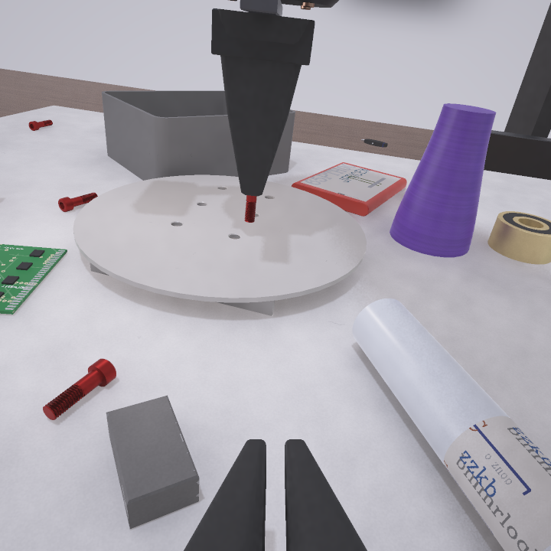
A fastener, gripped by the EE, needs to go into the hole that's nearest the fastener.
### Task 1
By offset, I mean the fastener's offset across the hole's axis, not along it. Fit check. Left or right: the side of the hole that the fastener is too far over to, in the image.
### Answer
Right
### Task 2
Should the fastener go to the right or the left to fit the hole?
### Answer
It should go to the left.
